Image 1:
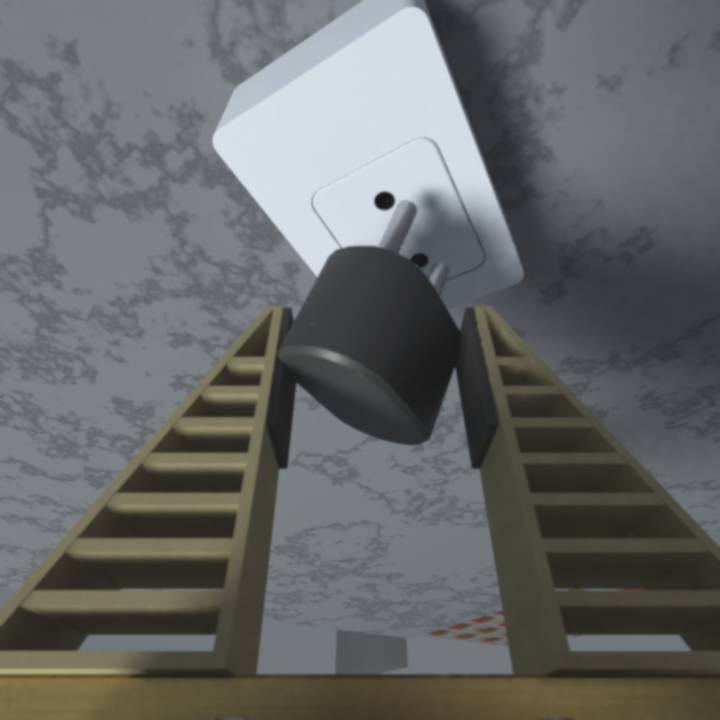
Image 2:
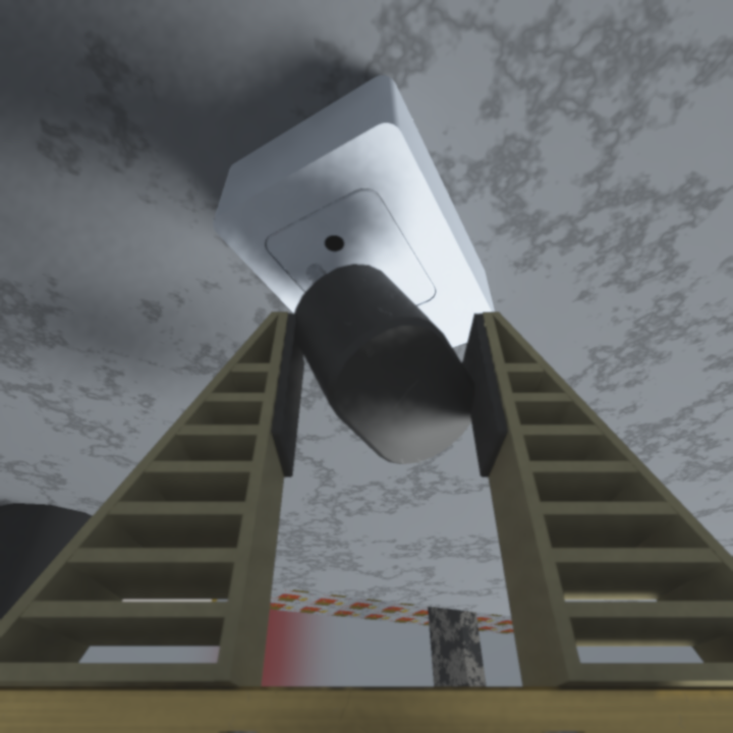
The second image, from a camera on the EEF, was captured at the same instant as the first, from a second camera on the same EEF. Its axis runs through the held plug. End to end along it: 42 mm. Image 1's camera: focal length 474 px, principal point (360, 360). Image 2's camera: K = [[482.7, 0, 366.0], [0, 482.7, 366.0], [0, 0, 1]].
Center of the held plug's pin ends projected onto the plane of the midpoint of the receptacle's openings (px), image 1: (423, 221)
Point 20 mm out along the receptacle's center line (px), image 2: (354, 329)
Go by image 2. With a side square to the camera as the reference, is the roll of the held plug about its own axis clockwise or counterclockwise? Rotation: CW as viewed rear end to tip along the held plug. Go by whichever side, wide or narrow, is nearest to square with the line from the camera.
Counterclockwise
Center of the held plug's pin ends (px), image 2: (335, 298)
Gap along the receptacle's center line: 6.7 mm
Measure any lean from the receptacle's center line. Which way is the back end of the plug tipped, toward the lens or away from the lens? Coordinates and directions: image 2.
Toward the lens
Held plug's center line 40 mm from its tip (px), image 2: (406, 395)
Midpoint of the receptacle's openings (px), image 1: (402, 232)
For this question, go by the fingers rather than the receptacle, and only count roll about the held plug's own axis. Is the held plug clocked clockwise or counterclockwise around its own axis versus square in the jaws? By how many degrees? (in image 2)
Counterclockwise, 32 degrees
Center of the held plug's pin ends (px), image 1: (426, 238)
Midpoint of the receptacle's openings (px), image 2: (354, 270)
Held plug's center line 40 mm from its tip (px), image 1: (359, 394)
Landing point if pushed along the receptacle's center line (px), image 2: (336, 280)
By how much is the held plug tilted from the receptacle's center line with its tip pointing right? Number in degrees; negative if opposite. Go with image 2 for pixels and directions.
-20
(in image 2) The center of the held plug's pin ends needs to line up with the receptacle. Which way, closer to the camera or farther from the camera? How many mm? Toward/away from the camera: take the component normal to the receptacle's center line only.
Closer, 3.3 mm
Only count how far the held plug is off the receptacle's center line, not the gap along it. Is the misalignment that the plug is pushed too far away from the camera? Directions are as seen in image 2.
Yes
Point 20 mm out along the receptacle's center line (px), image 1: (407, 288)
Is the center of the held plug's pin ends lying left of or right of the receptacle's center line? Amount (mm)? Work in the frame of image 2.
Left, 4.5 mm
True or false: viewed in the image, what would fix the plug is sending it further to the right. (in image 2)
True
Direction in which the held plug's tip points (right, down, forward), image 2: [-0.37, -0.55, 0.75]
